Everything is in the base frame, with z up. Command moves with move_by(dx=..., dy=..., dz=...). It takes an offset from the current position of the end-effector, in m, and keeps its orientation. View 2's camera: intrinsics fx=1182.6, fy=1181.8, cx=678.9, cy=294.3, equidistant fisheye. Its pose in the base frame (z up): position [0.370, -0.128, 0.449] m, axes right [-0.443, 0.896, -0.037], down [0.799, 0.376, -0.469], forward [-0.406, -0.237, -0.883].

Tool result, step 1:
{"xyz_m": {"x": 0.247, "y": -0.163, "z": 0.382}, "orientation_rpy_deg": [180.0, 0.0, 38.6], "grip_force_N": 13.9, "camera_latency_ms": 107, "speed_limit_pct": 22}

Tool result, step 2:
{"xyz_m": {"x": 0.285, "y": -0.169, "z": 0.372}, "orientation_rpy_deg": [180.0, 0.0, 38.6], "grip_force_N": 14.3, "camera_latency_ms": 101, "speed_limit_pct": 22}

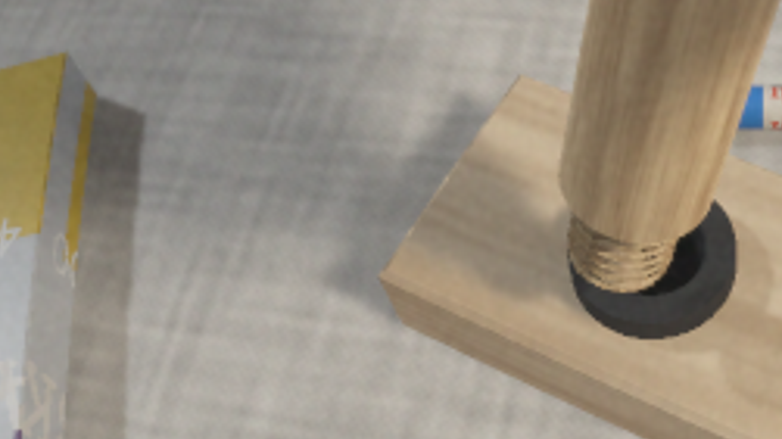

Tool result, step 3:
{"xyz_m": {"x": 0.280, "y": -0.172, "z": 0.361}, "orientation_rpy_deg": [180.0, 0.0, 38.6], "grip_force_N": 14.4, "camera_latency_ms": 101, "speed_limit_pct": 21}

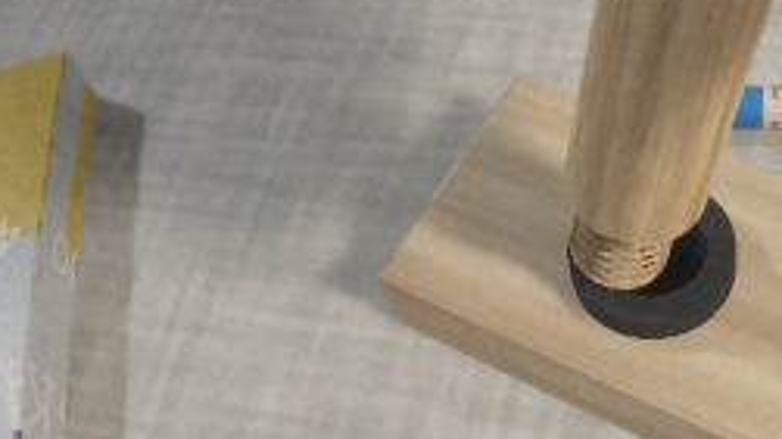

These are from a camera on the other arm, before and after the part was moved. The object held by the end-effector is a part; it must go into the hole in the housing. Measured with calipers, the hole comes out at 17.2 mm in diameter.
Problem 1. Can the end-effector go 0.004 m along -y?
move_by(dx=0.000, dy=-0.004, dz=0.000)
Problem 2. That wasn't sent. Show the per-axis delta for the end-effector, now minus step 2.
{"x": -0.005, "y": -0.003, "z": -0.011}
